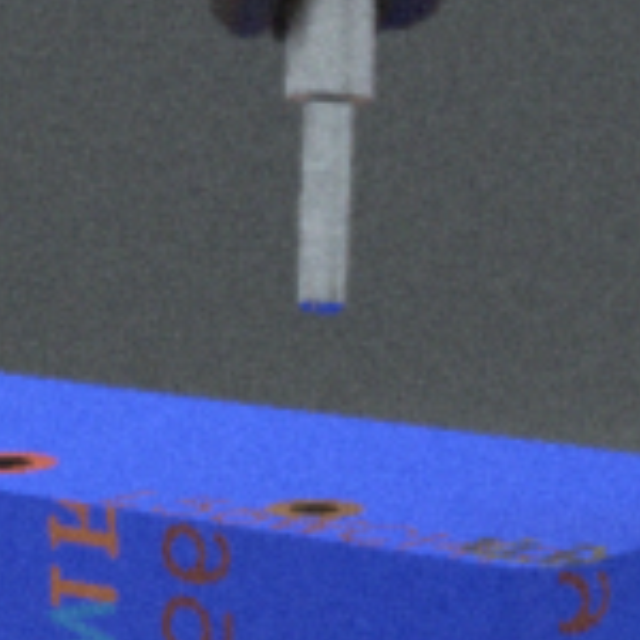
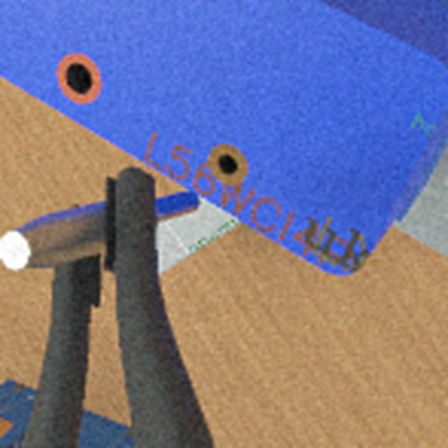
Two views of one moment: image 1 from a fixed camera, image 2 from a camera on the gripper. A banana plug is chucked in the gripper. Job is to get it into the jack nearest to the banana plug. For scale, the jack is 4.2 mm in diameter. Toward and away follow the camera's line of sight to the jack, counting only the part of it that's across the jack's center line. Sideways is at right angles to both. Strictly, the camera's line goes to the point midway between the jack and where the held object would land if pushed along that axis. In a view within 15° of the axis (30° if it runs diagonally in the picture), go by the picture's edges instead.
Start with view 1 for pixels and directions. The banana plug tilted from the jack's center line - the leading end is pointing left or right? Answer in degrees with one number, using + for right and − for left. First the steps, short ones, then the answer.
Leading end at (321, 311)
20 mm back along its center line: (330, 75)
If it were straight, that would be at (318, 73)
The difference has a component of 11.5 px right
At about 11.95 px/mm, that's 11.5 / 11.95 = 1.0 mm
Its back end leans asin(1.0 / 20) = 3° that way, so its leading end points left
Final answer: -3
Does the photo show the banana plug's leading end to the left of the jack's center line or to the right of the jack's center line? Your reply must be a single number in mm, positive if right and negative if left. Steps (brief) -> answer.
Leading end at (321, 311), jack at (314, 509)
Gap along the axis ≈ 17.0 mm
Pushed straight in, it lands at (323, 511)
Its miss has a component of 8.3 px right
Scale that way ≈ 11.9 px/mm
Offset = 8.3 / 11.9 = 0.7 mm
Final answer: 0.7
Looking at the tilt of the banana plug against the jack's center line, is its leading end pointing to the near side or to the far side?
Near side
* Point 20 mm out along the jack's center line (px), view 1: (312, 274)
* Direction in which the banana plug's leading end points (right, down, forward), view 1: [-0.05, 0.99, -0.14]
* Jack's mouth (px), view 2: (227, 164)
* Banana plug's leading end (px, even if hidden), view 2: (191, 200)
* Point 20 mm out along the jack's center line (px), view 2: (179, 203)
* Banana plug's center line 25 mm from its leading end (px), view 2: (116, 222)
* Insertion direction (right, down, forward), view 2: [0.52, -0.26, 0.81]
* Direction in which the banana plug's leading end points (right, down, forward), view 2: [0.53, -0.02, 0.85]
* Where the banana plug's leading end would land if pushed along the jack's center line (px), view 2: (232, 168)
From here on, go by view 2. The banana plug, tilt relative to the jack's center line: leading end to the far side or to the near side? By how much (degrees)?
Far side, 9°
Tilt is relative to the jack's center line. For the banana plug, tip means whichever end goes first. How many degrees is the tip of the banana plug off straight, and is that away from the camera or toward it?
9°, away from the camera
